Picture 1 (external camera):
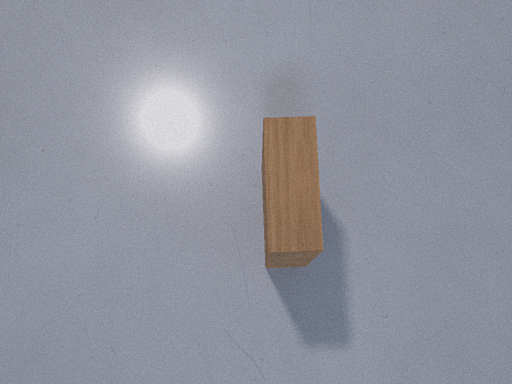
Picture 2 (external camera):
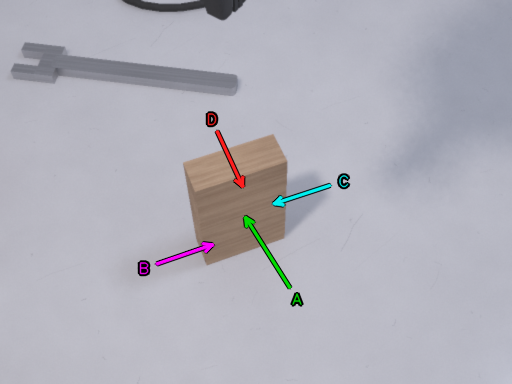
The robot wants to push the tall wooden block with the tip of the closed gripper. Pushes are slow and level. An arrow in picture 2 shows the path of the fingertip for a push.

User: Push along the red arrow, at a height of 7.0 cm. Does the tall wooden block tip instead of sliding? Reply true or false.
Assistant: true
